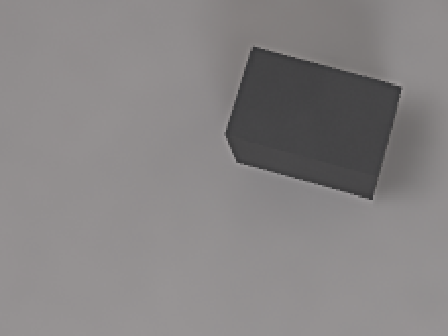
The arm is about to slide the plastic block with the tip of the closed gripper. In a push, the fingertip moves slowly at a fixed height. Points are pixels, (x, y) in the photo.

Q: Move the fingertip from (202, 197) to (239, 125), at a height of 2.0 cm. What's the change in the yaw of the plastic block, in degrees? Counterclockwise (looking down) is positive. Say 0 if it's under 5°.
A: -36

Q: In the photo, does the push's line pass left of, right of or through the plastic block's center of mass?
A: Left of it

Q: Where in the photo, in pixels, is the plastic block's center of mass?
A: (315, 126)
